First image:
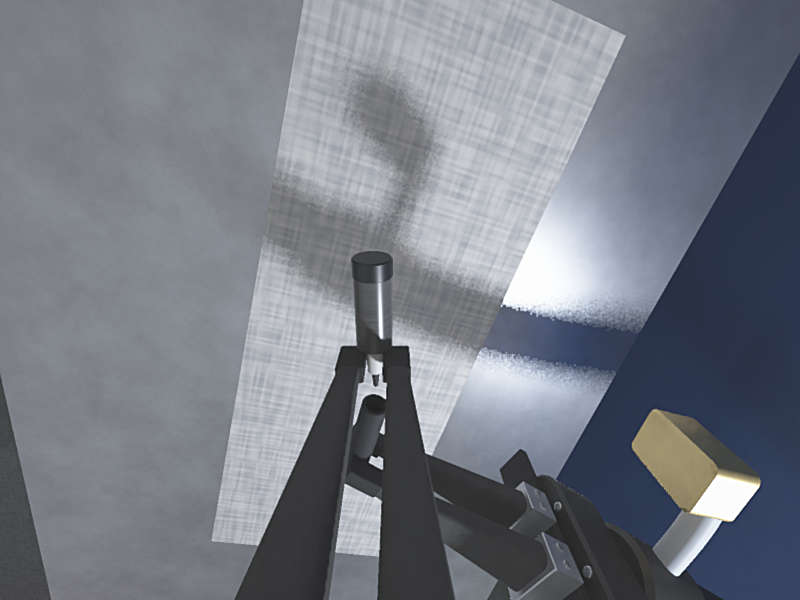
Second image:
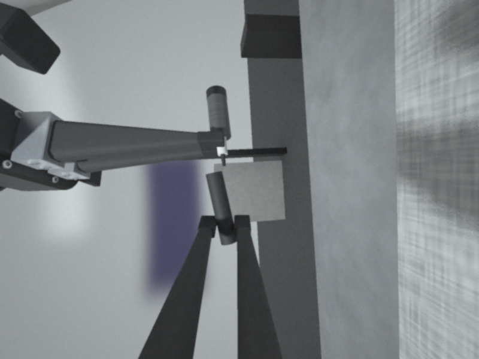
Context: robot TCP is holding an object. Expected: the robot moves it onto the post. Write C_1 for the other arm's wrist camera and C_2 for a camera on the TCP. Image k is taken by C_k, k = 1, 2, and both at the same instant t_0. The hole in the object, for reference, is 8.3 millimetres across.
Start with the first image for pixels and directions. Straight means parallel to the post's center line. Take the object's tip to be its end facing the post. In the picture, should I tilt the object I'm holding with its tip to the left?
Yes
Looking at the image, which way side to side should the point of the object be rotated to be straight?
Left
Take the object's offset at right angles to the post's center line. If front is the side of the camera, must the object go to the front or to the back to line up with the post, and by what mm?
To the back, 7.0 mm.
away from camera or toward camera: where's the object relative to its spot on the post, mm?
toward camera, 7.0 mm
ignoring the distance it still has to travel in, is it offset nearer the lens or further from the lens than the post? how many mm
nearer the lens, 7.0 mm
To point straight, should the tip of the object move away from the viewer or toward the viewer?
away
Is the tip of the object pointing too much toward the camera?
Yes
